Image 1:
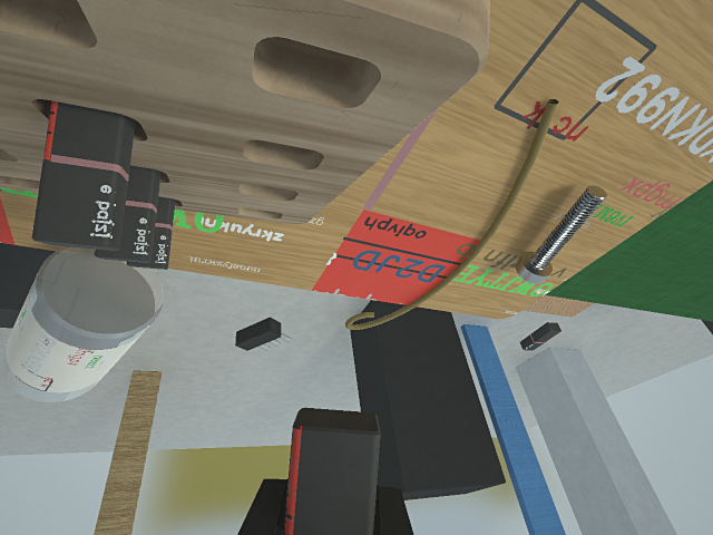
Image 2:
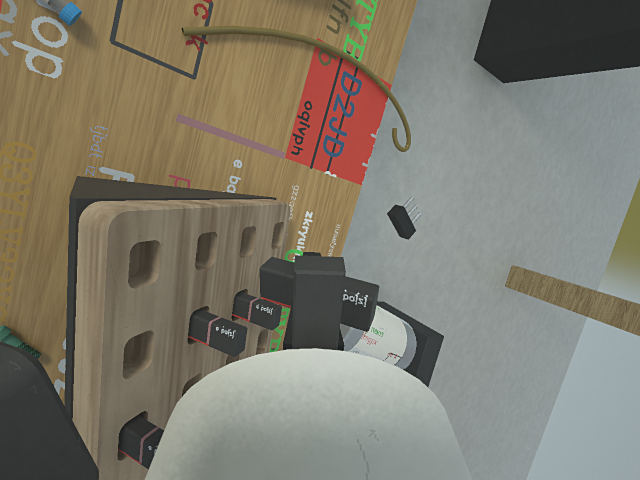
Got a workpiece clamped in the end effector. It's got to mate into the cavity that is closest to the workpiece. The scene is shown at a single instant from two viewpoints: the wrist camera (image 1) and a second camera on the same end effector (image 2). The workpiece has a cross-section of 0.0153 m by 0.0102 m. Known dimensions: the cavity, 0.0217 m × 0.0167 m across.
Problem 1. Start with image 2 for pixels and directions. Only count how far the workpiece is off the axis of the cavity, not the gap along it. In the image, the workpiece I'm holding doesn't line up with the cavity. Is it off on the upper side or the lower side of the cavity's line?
upper

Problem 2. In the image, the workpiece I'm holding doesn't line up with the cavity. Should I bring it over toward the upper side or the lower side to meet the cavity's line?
lower

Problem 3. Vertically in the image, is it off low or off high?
High

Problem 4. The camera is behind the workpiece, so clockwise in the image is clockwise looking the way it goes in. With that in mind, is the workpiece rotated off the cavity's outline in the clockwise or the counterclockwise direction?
It's rotated off in the counterclockwise direction.

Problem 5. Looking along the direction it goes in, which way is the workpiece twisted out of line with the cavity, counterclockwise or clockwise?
It's twisted 18° counterclockwise out of line.

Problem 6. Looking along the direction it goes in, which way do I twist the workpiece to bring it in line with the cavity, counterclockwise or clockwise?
Twist it 18° clockwise.

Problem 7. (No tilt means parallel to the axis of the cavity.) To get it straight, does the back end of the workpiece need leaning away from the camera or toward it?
Toward the camera
